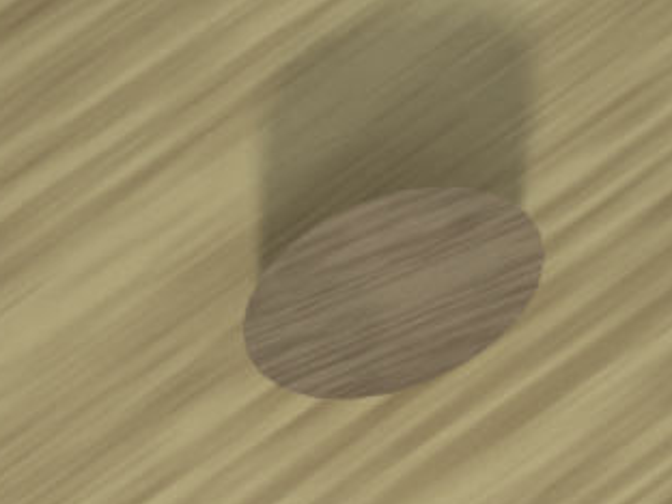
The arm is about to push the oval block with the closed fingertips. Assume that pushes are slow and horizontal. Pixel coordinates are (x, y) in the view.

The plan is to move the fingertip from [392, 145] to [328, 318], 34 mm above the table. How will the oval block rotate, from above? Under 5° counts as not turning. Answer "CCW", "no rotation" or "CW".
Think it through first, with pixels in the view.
In the view, it goes mostly down.
The center of mass is at [390, 286]. Projected to the push's height, it's at [392, 290].
The push's line passes left of the center of mass.
Pushing down, left of the center of mass, turns it counterclockwise.
Answer: CCW
